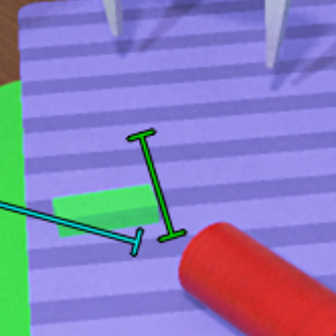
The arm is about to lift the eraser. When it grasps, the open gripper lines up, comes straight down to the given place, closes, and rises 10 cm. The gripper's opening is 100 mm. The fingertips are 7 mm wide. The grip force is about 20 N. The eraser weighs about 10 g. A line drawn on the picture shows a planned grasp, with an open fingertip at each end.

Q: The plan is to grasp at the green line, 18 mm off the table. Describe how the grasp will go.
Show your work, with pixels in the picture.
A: Open fingertips: (141, 135) and (172, 235)
Way in: clear.
Between the pads: nothing. They close 7 mm short of it.
Answer: The fingers miss it, and close on air.
